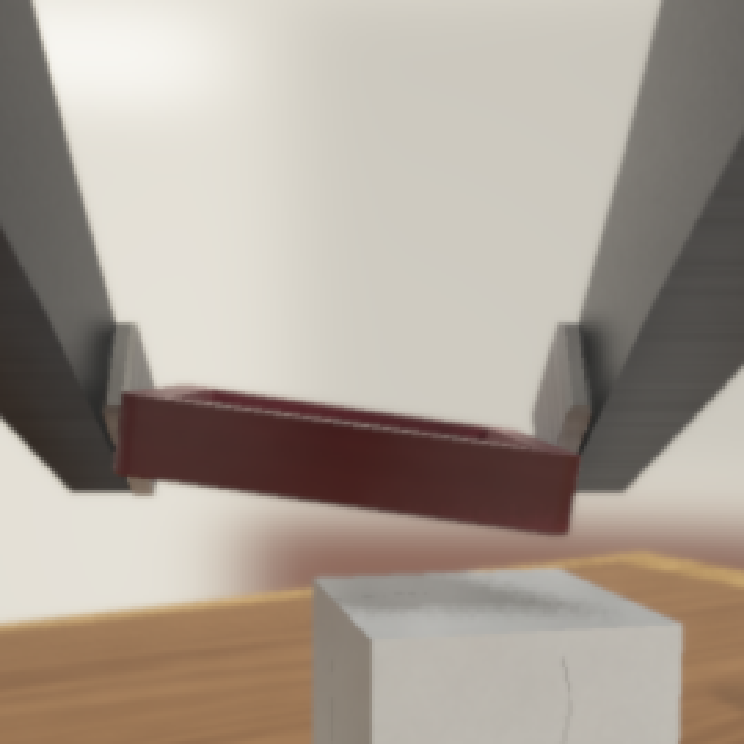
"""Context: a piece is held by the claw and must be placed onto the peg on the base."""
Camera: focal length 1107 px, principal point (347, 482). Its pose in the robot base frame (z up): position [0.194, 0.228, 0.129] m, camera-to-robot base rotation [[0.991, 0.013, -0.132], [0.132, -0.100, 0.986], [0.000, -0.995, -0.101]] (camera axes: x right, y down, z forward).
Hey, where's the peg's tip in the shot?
(479, 598)
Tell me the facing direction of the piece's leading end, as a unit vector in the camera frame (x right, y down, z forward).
[-0.14, 0.98, 0.11]
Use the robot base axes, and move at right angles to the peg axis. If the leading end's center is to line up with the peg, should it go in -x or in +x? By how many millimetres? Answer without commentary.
+x, 12.2 mm
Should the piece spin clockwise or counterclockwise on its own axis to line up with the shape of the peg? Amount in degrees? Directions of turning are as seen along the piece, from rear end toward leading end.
Counterclockwise, 12°
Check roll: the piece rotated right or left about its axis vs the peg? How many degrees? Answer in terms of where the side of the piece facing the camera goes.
Left, 12°
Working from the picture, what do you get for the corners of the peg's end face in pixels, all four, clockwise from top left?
(312, 578), (558, 568), (682, 624), (371, 640)
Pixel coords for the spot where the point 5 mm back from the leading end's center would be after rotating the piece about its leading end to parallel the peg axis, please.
(342, 425)
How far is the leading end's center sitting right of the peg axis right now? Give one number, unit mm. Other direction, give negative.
-12.1
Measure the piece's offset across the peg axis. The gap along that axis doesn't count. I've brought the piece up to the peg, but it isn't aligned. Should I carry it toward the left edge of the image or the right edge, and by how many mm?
The right edge, 12.1 mm
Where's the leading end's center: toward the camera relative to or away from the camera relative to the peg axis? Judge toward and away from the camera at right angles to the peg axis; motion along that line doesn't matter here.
Away
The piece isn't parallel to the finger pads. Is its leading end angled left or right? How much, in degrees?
Left, 8°
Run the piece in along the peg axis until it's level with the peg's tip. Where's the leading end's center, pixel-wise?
(342, 592)
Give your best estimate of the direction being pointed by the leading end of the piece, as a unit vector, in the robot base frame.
[-0.14, -0.01, -0.99]
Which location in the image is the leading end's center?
(342, 482)
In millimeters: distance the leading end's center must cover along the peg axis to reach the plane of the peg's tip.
9.9 mm
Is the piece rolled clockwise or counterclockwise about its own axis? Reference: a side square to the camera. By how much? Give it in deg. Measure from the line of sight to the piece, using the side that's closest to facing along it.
Counterclockwise, 1°
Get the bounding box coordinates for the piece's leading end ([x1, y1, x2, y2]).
[107, 441, 573, 539]
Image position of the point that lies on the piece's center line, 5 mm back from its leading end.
(350, 426)
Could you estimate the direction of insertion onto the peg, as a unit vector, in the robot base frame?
[0.00, 0.00, -1.00]
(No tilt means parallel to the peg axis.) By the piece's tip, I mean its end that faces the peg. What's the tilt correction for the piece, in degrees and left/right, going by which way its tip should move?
8° right
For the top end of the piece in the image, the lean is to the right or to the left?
right
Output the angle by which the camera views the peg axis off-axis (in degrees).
78°
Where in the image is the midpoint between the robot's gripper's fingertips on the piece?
(347, 455)
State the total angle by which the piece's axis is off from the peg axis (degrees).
8°
